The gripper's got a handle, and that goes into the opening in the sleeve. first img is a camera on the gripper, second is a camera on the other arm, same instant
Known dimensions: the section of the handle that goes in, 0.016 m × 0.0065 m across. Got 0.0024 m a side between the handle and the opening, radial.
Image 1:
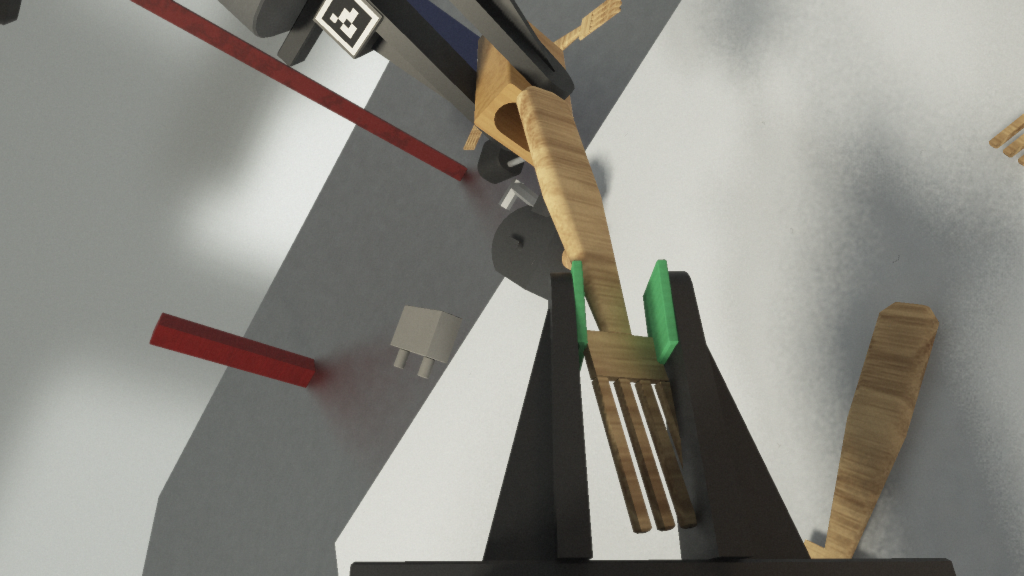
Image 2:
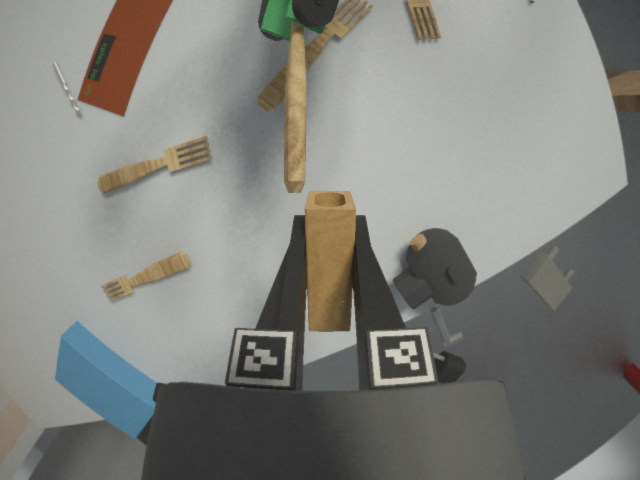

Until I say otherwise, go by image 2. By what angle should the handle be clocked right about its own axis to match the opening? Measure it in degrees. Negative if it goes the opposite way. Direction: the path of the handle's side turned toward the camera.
-13

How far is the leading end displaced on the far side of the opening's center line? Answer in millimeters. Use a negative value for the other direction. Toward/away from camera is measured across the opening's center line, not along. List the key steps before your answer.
Image 2: leading end at (294, 192), opening at (329, 199)
Image 1: leading end at (539, 94), opening at (525, 128)
Let g be the gap along the axis, d the offset away from image 2's camera, and s the offset to the right in image 2
s ≈ -12.8 mm
In image 2 it looks 2.2 mm out along the axis: 0.97 g + 0.25 d + 0.01 s = 2.2
In image 1 it looks 4.5 mm across the axis (right is positive): 0.75 d - 0.66 s = 4.5
Solving: g = 3.8 mm, d = -5.3 mm
Answer: -5.3

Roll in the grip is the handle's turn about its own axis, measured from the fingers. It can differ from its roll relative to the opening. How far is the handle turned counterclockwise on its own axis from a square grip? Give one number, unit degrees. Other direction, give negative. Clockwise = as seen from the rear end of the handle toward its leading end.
-29

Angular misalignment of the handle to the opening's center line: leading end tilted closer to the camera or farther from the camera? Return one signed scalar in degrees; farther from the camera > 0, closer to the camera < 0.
-13
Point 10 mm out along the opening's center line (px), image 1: (526, 148)
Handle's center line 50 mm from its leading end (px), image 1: (584, 235)
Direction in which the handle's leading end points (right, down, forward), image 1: [-0.18, -0.82, 0.54]
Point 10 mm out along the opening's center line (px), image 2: (330, 172)
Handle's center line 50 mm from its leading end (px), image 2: (295, 59)
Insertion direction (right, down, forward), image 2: [0.00, 0.93, 0.38]
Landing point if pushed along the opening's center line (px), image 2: (294, 203)
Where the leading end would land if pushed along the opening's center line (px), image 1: (539, 87)
